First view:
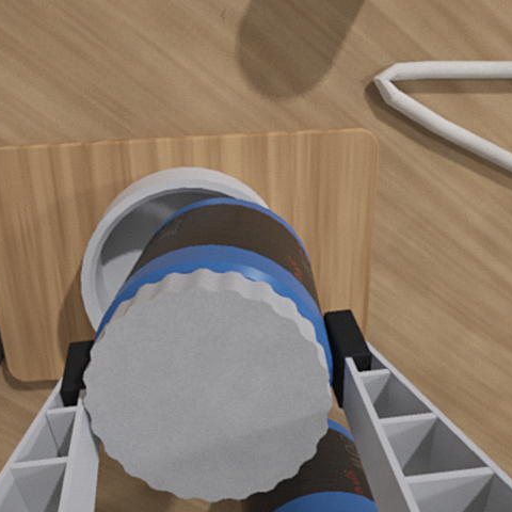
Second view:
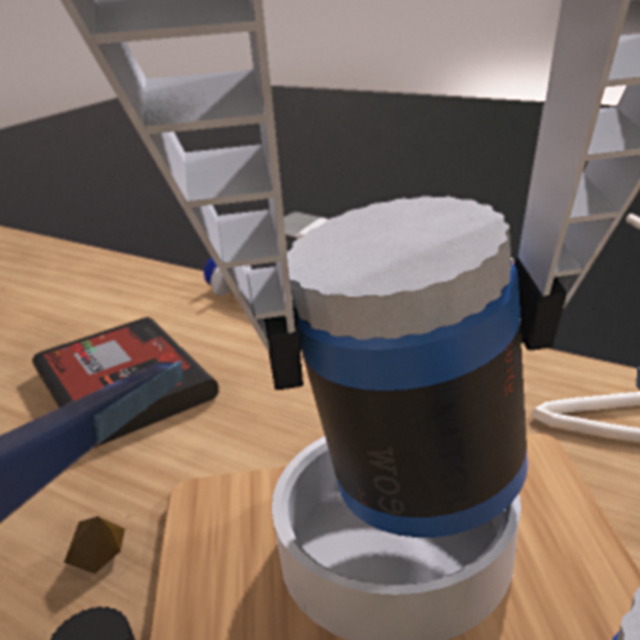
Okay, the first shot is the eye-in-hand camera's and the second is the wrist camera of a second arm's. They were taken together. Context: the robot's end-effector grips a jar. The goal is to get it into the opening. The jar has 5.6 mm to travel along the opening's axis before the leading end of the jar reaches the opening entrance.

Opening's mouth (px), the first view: (189, 287)
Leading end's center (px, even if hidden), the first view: (225, 281)
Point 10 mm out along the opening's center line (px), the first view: (190, 296)
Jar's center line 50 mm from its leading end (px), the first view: (215, 340)
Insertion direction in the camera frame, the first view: [-0.05, -0.38, 0.92]
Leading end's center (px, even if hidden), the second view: (431, 469)
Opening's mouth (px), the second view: (394, 494)
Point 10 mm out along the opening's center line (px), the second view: (393, 471)
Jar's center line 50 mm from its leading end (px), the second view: (411, 346)
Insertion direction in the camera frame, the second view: [0.05, 0.83, 0.55]
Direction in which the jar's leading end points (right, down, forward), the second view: [0.18, 0.81, 0.56]
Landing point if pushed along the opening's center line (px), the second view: (431, 481)
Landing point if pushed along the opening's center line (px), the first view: (224, 276)
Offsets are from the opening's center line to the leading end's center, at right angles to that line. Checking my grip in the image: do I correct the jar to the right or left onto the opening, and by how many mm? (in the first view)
Left, 13.7 mm
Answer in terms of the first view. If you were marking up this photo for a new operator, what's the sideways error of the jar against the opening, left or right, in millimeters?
Right, 13.7 mm
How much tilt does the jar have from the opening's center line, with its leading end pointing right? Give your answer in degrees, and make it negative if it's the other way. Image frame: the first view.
8
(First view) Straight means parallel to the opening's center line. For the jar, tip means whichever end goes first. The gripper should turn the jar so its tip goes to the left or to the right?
So the tip goes to the left.
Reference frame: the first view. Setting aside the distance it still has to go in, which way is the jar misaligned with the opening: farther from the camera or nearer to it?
Nearer
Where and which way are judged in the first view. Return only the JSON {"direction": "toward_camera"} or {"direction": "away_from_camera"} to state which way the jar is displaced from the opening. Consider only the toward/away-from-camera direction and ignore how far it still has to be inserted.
{"direction": "toward_camera"}
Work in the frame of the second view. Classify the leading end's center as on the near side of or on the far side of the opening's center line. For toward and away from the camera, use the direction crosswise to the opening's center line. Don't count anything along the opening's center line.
Far side
